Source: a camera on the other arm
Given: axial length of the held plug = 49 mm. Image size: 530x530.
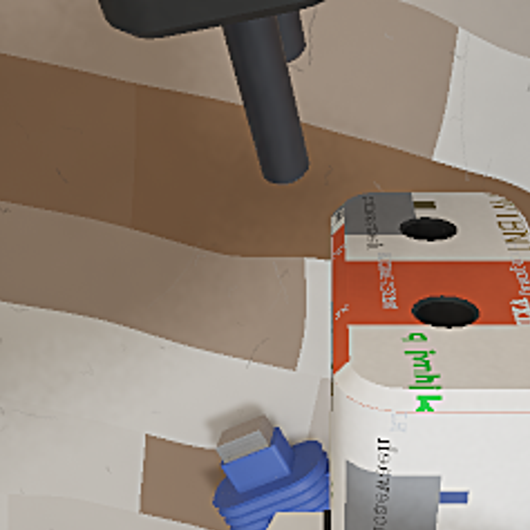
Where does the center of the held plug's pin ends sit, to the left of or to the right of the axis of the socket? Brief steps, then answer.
Leading end at [286, 109], socket at [436, 267]
Gap along the axis ≈ 13.8 mm
Pushed straight in, it lands at [289, 248]
Its miss has a component of 146.8 px to the left
Scale that way ≈ 9.61 px/mm
Offset = 146.8 / 9.61 = 15.3 mm
Answer: Left
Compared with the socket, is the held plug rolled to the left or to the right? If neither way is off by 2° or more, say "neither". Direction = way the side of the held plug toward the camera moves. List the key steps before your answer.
Across its leading end, its midline runs from [265, 113] to [307, 105]
Matched to the socket, that would run from [265, 113] to [307, 105]
So it's rolled about 0°
Answer: neither
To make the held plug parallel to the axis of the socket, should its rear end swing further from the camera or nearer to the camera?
Further
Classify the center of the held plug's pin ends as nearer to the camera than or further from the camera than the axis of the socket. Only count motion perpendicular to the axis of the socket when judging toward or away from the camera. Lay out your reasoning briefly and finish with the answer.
Leading end at [286, 109], socket at [436, 267]
Gap along the axis ≈ 13.8 mm
Pushed straight in, it lands at [289, 248]
Its miss has a component of 16.2 px further from the camera
Scale that way ≈ 4.17 px/mm
Offset = 16.2 / 4.17 = 3.9 mm
Answer: Further
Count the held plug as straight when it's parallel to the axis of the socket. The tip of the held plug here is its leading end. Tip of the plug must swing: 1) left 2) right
1
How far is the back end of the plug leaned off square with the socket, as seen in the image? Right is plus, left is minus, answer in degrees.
-10°
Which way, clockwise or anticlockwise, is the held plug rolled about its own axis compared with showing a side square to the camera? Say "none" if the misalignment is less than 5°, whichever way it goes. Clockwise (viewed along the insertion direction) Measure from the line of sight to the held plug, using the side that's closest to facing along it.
Clockwise
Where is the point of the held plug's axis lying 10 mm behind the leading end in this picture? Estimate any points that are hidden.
[261, 4]
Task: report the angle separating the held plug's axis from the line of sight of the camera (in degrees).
58°
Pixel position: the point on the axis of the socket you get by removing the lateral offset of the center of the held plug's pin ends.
[448, 125]
